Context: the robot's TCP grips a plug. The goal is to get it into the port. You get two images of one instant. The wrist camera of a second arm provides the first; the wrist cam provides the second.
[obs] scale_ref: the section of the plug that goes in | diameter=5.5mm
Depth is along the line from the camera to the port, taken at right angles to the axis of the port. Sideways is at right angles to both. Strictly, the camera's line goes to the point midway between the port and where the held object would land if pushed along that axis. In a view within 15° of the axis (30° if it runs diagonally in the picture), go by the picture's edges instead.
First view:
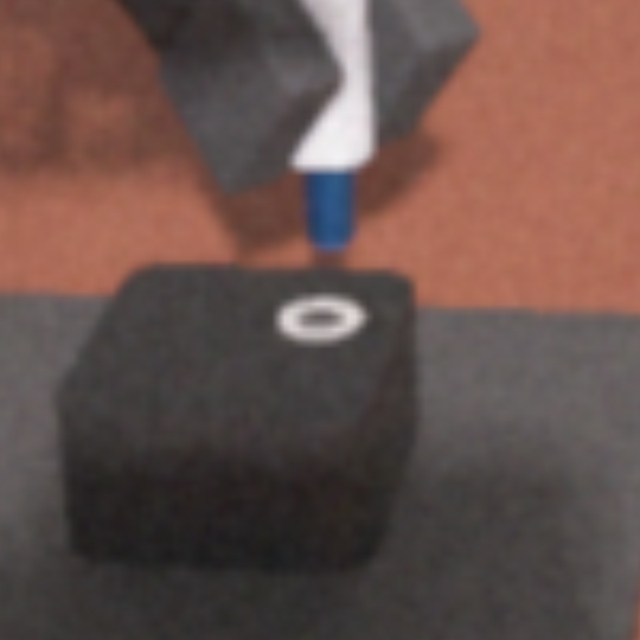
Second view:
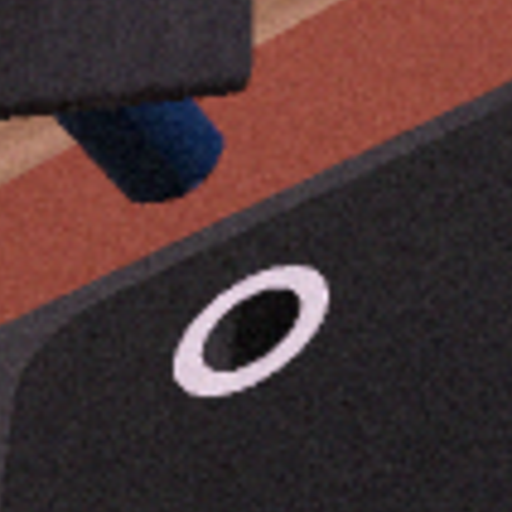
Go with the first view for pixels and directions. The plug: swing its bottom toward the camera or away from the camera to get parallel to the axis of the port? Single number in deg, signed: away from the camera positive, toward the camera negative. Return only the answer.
0

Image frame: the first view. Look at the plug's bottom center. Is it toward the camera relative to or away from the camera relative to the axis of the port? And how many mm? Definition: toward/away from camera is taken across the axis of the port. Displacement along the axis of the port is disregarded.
toward, 2 mm

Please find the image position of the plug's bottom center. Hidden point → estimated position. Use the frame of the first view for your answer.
(332,243)

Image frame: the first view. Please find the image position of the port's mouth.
(320,319)

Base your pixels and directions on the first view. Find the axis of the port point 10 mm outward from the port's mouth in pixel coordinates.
(315,236)

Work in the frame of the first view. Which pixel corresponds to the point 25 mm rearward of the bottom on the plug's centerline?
(320,27)

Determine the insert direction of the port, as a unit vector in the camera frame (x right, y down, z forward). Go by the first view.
[0.04, 0.93, 0.37]

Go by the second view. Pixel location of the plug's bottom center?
(183,175)

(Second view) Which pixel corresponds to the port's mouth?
(251,329)

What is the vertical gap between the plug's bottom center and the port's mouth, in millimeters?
10 mm

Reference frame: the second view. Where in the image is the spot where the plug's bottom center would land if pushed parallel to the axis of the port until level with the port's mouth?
(281,288)

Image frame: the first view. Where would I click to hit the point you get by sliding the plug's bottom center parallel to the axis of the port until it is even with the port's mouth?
(336,326)
